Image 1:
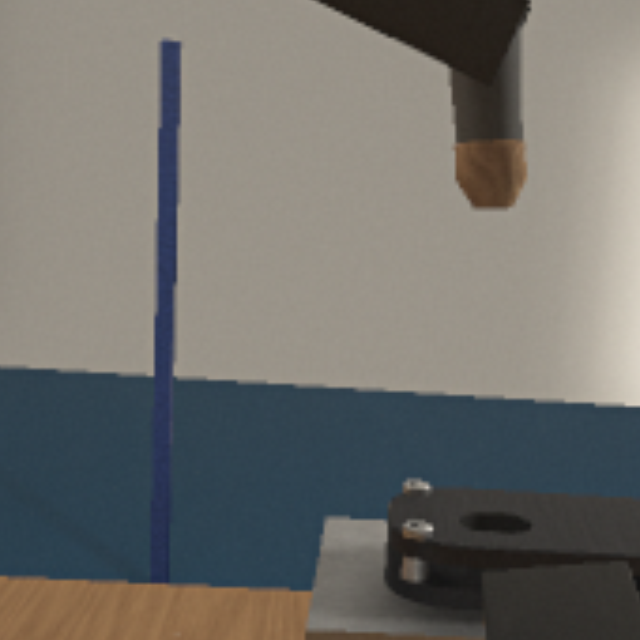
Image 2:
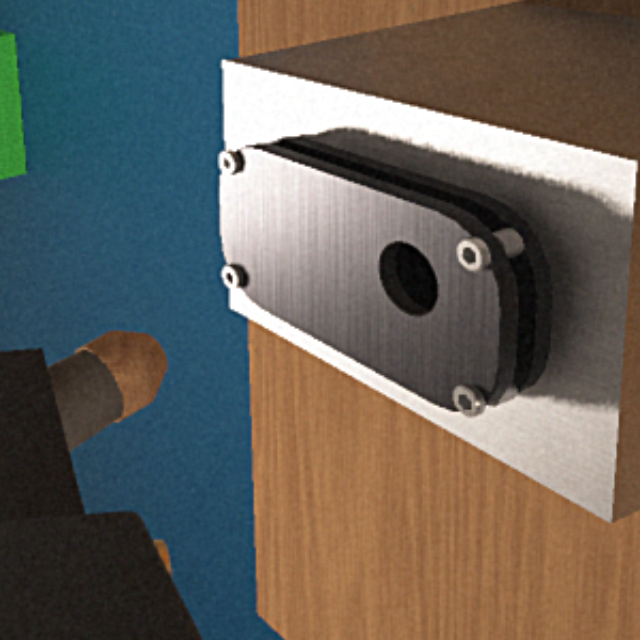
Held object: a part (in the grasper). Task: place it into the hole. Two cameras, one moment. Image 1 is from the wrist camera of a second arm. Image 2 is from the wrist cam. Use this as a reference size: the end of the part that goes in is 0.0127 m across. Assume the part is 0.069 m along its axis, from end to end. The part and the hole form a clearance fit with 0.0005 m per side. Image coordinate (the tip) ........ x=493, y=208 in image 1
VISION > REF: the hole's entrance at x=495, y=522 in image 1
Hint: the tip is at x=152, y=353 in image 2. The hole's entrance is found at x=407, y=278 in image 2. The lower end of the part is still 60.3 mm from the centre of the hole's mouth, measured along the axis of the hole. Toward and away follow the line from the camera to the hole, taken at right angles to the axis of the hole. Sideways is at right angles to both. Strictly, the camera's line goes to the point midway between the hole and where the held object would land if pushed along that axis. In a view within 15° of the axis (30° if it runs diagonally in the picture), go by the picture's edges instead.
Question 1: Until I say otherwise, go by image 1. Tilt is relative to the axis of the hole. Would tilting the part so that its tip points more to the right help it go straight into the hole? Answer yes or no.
no
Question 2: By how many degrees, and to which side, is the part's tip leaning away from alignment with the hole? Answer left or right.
8 degrees, right
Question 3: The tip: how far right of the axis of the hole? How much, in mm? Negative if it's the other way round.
-5.0
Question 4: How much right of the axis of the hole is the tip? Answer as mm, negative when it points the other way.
-5.0
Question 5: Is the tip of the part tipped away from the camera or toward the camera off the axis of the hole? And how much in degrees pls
7 degrees toward
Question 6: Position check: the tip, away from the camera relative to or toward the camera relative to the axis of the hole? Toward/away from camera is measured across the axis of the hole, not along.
Toward
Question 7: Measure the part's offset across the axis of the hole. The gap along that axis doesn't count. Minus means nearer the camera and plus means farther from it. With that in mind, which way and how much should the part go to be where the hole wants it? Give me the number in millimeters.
+5.1 mm
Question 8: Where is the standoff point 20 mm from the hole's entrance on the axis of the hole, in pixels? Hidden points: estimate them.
x=503, y=422
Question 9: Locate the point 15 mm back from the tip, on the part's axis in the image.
x=488, y=123
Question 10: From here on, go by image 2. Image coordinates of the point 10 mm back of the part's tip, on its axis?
x=105, y=380
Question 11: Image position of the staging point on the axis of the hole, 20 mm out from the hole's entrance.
x=324, y=305
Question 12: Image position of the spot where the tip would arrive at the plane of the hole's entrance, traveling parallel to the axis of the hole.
x=431, y=265
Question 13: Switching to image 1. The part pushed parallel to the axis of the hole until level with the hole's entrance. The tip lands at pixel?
x=468, y=528
